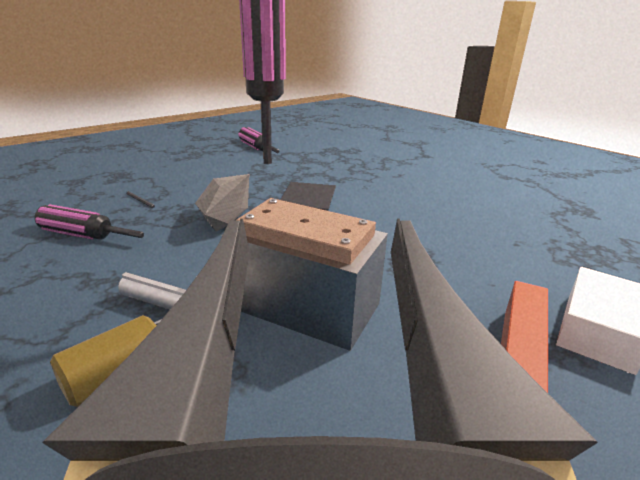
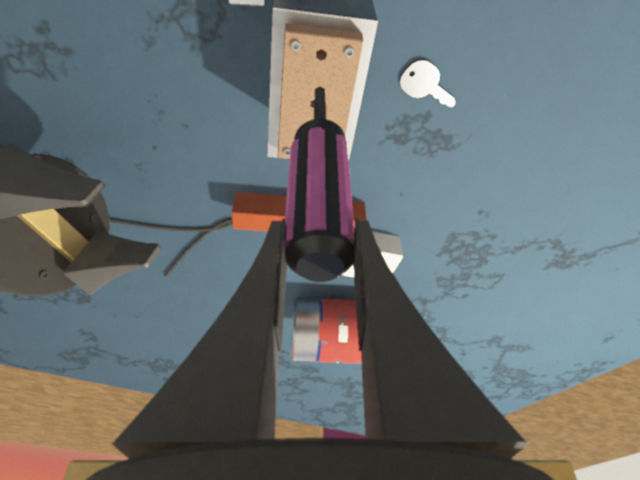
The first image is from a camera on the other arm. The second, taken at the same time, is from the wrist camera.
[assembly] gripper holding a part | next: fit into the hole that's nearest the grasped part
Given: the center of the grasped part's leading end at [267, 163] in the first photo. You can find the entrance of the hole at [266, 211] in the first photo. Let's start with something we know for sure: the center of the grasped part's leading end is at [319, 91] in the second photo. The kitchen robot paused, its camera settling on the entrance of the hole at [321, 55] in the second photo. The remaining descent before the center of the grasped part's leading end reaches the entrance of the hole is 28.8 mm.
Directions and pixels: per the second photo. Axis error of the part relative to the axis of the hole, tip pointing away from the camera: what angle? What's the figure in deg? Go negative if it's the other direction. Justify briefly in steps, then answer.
If it were straight, the part would be seen about 28° from end-on
It's seen about 28° from end-on
Its back end leans 28 - 28 = 0°
So: 0

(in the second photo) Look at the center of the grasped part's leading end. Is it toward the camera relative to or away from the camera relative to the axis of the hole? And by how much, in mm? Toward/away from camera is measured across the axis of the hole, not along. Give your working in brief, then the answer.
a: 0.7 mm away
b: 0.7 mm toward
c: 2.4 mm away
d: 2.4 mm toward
The second photo: tip at [319, 91], hole at [321, 55]
The first photo: tip at [267, 163], hole at [266, 211]
Let g be the gap along the axis, d the offset away from the second photo's camera, and s the offset to the right in the second photo
s ≈ -0.6 mm
In the second photo it looks 13.7 mm out along the axis: 0.4 g + 0.92 d = 13.7
In the first photo it looks 25.4 mm out along the axis: 0.91 g - 0.19 d + 0.38 s = 25.4
Solving: g = 28.7 mm, d = 2.4 mm
So: c

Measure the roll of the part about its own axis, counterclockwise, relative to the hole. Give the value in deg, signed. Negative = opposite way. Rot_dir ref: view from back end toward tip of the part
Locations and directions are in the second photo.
7
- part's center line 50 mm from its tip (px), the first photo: [264, 61]
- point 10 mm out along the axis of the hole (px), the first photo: [265, 194]
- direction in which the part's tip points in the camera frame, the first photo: [-0.03, 0.88, 0.48]
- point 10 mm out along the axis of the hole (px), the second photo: [321, 65]
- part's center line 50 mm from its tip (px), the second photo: [320, 166]
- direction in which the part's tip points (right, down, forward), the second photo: [0.00, -0.73, 0.68]
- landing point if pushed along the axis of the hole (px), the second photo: [319, 60]
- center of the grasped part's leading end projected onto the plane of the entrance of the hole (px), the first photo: [269, 212]
